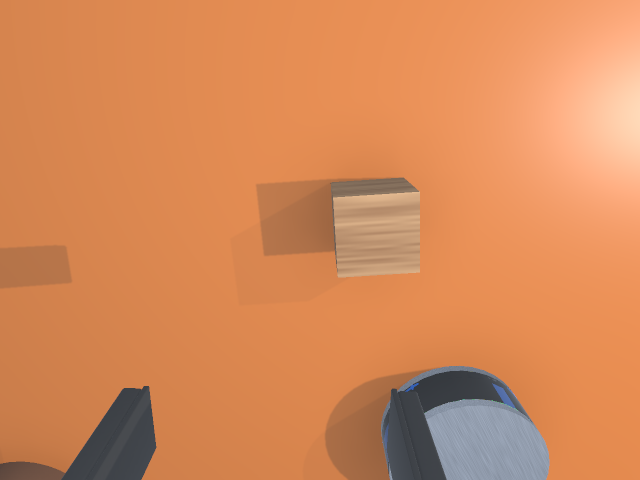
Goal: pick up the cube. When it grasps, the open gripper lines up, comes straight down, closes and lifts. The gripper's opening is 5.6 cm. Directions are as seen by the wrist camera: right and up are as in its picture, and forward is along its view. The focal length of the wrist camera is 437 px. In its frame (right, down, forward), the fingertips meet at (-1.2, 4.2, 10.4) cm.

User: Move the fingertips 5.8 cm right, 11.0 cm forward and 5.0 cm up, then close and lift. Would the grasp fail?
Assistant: Yes.
